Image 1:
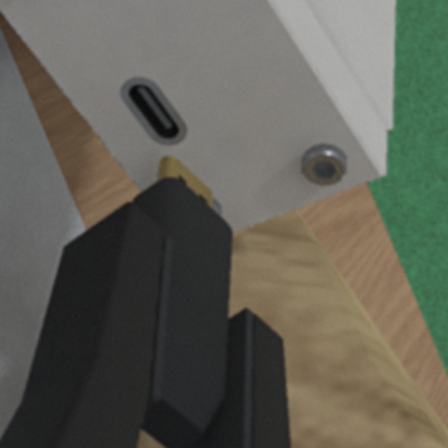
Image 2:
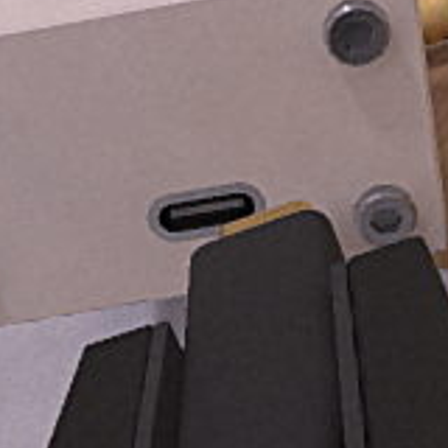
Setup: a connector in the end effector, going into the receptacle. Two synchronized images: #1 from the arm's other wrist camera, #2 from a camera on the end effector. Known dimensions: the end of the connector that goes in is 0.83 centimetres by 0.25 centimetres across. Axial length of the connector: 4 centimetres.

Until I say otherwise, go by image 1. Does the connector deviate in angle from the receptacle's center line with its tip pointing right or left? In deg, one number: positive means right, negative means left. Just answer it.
-3
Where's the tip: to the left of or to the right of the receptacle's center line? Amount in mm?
5.2 mm right
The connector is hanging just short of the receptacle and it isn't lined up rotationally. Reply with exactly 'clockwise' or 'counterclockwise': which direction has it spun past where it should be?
counterclockwise
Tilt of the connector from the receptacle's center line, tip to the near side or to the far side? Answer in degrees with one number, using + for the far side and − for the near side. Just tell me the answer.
+2
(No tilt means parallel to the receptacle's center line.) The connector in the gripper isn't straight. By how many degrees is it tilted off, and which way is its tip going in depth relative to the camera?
2°, tip away from the camera
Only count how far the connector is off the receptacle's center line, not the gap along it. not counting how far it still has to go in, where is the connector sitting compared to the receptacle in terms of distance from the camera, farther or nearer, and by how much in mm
farther, 2.9 mm
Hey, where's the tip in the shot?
(186, 178)
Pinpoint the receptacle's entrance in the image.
(154, 111)
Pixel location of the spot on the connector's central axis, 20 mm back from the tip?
(176, 291)
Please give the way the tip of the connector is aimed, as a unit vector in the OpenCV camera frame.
[0.03, -0.67, 0.74]
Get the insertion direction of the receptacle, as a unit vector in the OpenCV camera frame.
[0.09, -0.69, 0.71]
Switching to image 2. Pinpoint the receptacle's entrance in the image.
(206, 212)
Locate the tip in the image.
(266, 223)
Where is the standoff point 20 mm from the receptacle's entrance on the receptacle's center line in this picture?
(204, 338)
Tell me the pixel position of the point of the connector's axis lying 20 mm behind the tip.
(272, 346)
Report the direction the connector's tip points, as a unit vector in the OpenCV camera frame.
[-0.02, -0.45, 0.90]
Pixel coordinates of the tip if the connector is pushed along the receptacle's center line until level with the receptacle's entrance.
(263, 181)
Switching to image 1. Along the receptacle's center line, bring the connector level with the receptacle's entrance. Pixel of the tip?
(193, 138)
